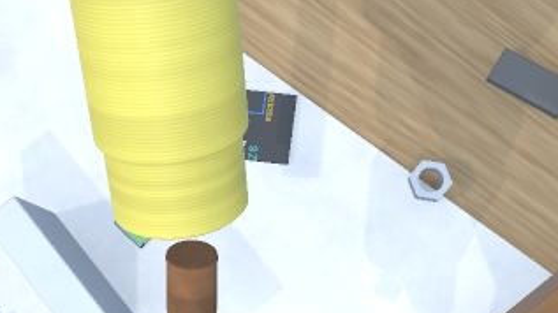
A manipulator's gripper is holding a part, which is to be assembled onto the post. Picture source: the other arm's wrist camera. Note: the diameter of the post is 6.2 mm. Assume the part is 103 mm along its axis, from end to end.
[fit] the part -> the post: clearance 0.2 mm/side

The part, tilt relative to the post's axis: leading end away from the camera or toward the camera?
Toward
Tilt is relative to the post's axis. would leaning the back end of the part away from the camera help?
no
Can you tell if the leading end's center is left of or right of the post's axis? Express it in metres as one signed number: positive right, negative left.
-0.0012
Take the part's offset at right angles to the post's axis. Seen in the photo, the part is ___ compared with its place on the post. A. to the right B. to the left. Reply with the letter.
B
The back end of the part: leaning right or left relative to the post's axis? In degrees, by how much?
6° left
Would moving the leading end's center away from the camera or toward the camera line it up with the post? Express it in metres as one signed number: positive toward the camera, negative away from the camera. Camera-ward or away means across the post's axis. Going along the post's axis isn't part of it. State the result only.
-0.0018
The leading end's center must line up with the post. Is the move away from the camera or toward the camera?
Away
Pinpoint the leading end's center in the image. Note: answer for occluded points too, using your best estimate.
(181, 206)
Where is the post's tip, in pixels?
(191, 254)
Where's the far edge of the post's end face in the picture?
(191, 239)
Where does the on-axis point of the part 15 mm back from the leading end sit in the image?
(164, 81)
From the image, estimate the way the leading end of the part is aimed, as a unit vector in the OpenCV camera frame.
[0.11, 0.88, 0.45]
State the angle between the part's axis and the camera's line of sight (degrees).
62
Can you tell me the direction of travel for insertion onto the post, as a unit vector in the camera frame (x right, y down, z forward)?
[0.00, 0.86, 0.51]
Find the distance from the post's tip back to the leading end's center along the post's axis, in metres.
0.0079
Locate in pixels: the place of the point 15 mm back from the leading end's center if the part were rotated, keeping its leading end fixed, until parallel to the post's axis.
(180, 84)
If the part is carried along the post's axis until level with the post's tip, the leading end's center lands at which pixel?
(181, 263)
